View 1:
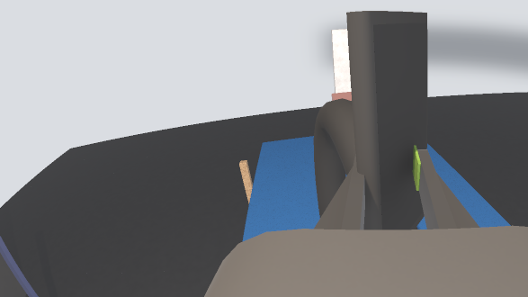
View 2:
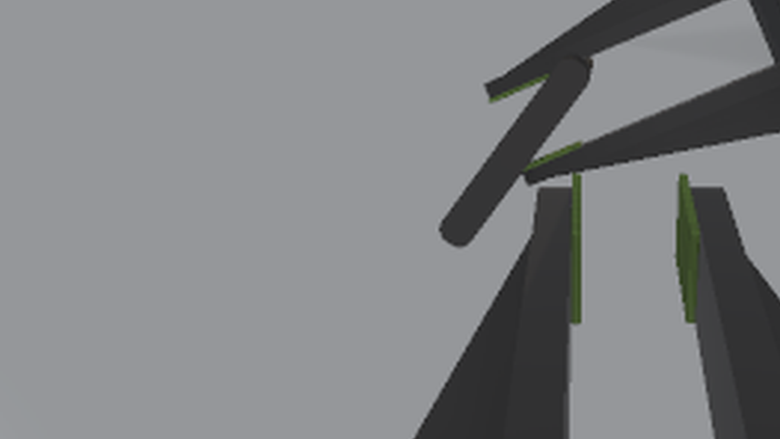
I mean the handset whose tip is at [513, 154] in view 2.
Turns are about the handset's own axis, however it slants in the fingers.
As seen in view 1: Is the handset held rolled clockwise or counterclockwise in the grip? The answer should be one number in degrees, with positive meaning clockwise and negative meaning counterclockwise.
+30
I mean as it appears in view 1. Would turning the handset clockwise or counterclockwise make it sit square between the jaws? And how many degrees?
Counterclockwise, 30°
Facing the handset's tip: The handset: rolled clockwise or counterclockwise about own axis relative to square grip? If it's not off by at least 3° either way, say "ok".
Counterclockwise
